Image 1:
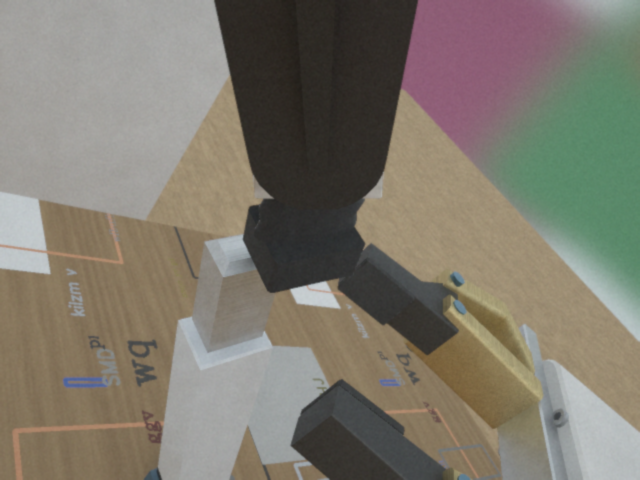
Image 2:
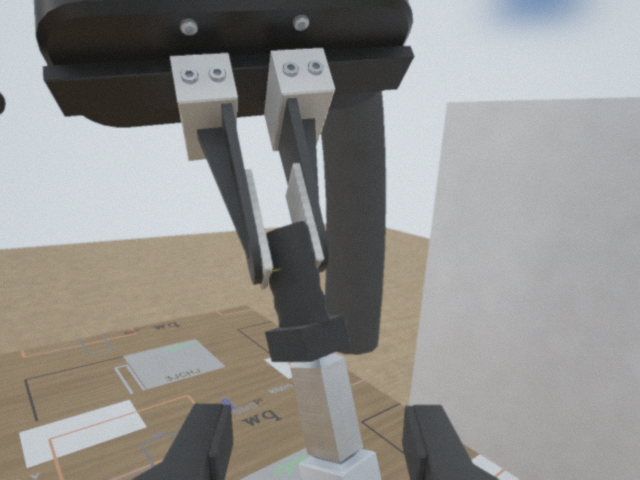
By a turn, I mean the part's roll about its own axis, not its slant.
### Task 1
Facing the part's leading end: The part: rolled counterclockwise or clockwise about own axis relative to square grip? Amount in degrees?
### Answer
26.3 degrees clockwise
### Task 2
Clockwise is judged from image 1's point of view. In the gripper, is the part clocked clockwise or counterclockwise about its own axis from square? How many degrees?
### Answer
26.3 degrees counterclockwise
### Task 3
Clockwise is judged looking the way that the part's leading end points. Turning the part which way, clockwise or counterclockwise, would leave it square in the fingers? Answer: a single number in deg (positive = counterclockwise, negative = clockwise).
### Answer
-26.3
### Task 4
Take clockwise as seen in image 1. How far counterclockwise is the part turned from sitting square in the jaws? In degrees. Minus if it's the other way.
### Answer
26.3
